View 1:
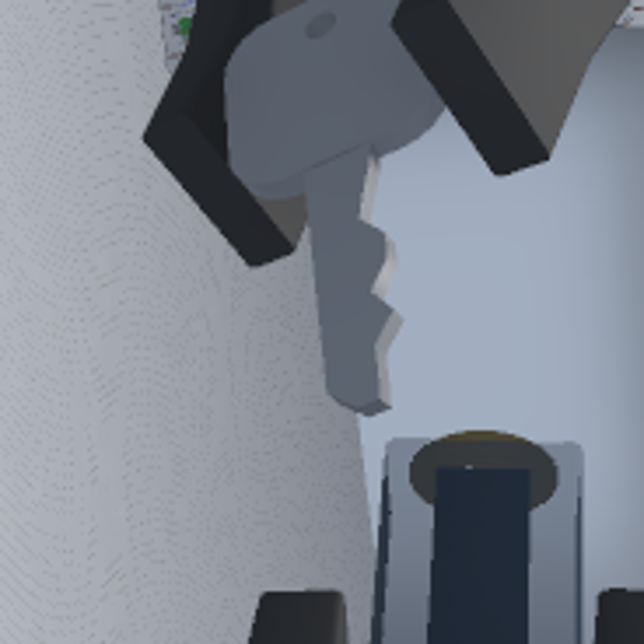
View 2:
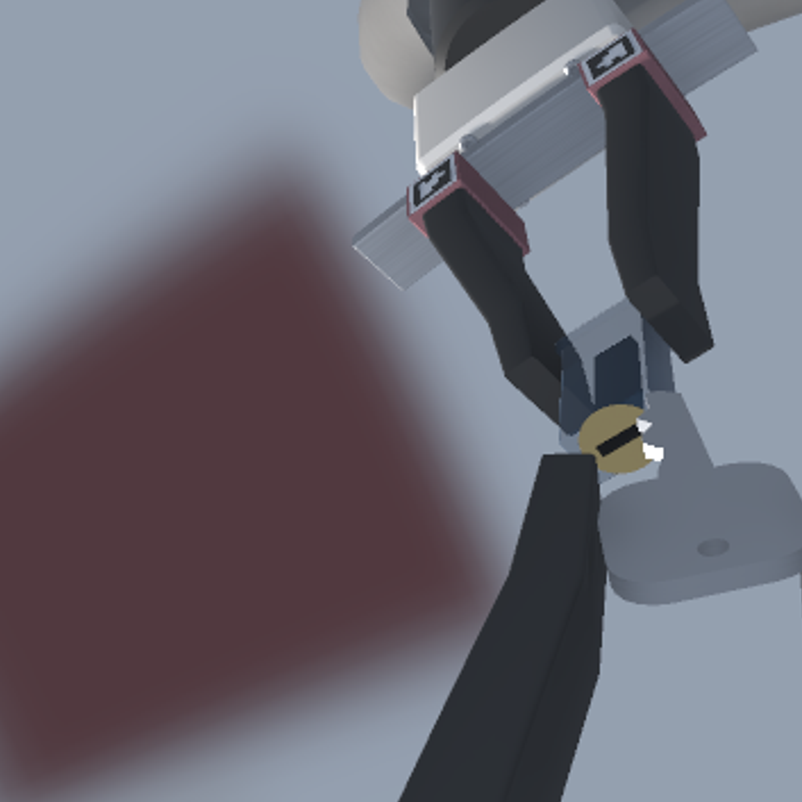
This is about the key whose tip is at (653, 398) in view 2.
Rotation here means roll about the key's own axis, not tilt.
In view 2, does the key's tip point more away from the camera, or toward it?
Away

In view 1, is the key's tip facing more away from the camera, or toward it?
Toward

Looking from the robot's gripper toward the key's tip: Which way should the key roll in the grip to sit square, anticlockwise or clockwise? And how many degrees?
Clockwise, 7 degrees
